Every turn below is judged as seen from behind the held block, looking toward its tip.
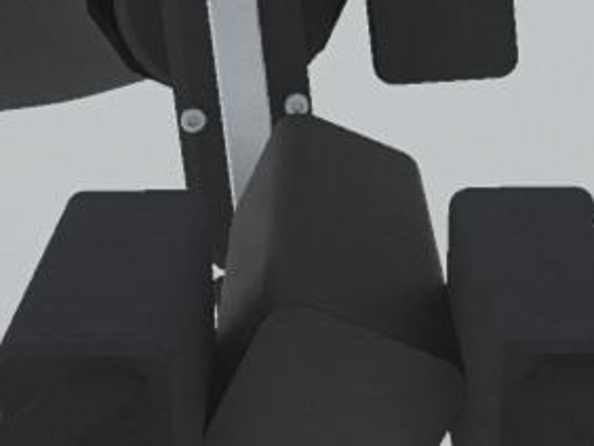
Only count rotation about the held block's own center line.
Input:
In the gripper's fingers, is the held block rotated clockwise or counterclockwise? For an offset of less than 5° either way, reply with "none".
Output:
clockwise
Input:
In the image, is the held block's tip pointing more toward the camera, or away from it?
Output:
away
